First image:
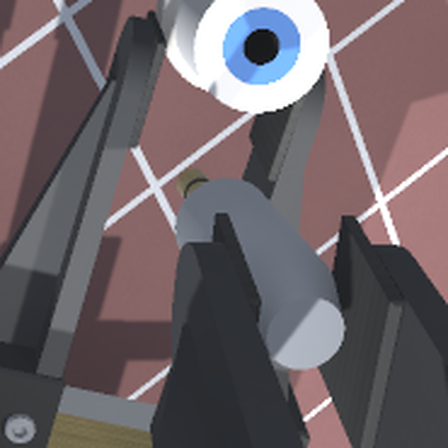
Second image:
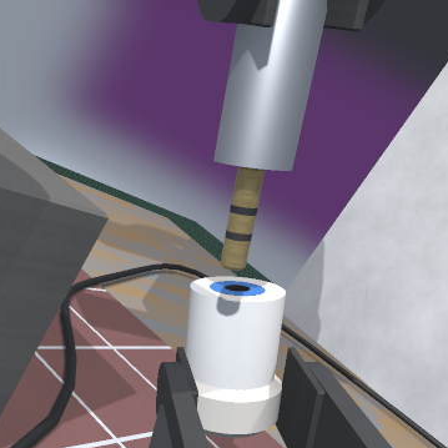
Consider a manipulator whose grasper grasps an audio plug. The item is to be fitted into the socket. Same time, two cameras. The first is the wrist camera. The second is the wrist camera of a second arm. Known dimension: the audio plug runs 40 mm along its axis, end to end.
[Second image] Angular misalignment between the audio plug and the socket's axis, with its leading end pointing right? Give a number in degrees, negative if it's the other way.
-5

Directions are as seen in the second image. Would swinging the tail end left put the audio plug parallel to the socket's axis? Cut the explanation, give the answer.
yes

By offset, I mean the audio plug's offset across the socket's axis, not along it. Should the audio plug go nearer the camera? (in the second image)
No

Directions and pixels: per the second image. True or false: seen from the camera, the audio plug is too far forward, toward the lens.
True

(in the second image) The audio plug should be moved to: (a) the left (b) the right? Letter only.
b

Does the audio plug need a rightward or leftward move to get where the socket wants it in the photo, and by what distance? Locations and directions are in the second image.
Rightward, 1 mm
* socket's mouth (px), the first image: (261, 46)
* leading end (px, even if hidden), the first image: (190, 181)
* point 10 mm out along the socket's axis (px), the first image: (281, 63)
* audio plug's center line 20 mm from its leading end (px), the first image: (239, 246)
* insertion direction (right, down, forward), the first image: [0.00, -0.31, 0.95]
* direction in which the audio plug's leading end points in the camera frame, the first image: [-0.08, -0.34, 0.94]
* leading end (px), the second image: (232, 268)
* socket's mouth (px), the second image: (237, 288)
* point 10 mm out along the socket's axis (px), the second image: (243, 228)
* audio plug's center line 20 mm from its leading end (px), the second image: (261, 116)
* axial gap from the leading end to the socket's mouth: 7 mm
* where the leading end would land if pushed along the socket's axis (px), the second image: (227, 317)
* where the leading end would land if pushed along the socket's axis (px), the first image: (180, 163)

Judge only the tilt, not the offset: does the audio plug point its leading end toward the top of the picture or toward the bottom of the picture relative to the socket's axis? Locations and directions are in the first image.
up

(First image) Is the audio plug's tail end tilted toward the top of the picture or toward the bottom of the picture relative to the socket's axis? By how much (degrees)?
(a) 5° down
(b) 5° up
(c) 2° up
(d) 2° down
d
